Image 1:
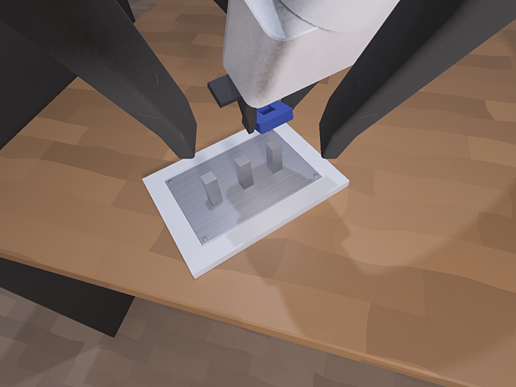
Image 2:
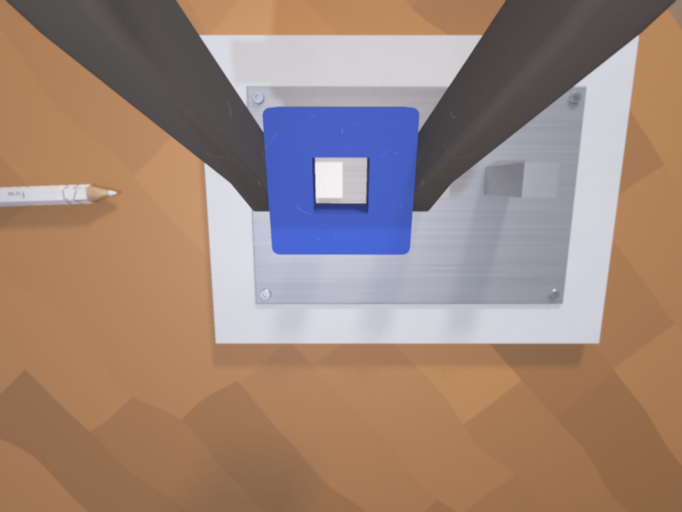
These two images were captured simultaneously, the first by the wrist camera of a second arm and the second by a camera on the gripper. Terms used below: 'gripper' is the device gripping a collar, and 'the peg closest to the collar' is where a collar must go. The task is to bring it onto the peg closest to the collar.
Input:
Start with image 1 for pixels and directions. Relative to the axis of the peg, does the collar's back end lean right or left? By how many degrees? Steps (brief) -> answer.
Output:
Leading end at (267, 119)
10 mm back along its center line: (266, 110)
If it were straight, that would be at (267, 111)
The difference has a component of 1.1 px left
At about 1.04 px/mm, that's 1.1 / 1.04 = 1.1 mm
Its back end leans asin(1.1 / 10) = 6° that way, so its leading end points right
So: Left, 6 degrees
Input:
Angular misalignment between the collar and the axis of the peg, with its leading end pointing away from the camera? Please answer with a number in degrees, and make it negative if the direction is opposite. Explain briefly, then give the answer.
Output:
If it were straight, the collar would be seen about 50° from end-on
It's seen about 60° from end-on
Its back end leans 60 - 50 = 10° away from the camera, so its leading end points towards the camera
So: -10
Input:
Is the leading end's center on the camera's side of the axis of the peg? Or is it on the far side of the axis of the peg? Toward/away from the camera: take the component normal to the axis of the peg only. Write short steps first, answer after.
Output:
Leading end at (267, 119), peg at (273, 144)
Gap along the axis ≈ 37.1 mm
Pushed straight on, it lands at (269, 146)
Its miss has a component of 2.2 px towards the camera
Scale that way ≈ 0.66 px/mm
Offset = 2.2 / 0.66 = 3.3 mm
So: Camera's side
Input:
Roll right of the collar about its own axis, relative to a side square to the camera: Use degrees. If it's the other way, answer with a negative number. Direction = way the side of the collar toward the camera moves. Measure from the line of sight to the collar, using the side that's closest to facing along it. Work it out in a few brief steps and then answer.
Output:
Across its leading end, its midline runs from (251, 127) to (283, 112)
Square to the camera, that would run from (249, 123) to (286, 115)
So it's rolled about 27° right
So: 27
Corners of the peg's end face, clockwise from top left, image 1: (265, 143), (275, 138), (282, 144), (272, 150)
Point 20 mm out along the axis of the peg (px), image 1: (273, 130)
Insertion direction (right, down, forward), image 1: [0.07, 0.59, 0.80]
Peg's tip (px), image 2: (325, 180)
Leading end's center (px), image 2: (341, 178)
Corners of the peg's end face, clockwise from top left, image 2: (307, 162), (342, 162), (342, 197), (308, 197)
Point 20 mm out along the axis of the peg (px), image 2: (322, 179)
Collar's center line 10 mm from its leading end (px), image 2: (340, 185)
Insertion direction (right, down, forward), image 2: [0.00, -0.18, 0.98]
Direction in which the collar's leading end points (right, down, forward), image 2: [0.00, -0.37, 0.93]
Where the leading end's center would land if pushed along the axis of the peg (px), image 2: (341, 179)
